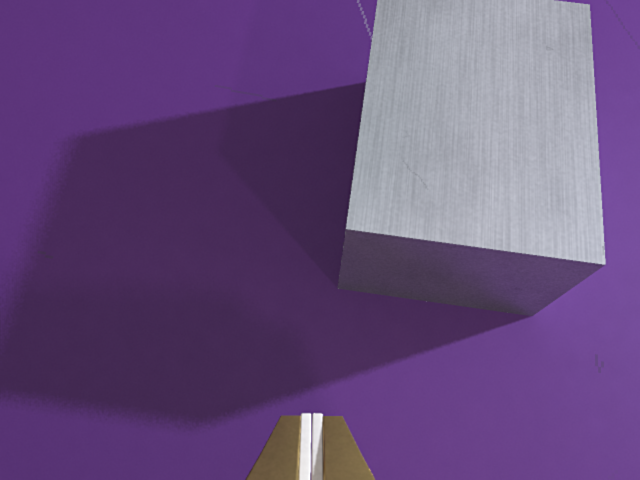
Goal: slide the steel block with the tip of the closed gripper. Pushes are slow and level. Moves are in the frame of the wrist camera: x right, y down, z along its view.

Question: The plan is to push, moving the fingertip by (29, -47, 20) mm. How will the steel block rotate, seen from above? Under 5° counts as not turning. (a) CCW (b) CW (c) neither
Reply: c

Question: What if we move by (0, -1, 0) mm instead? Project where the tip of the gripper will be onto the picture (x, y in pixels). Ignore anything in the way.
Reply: (311, 427)
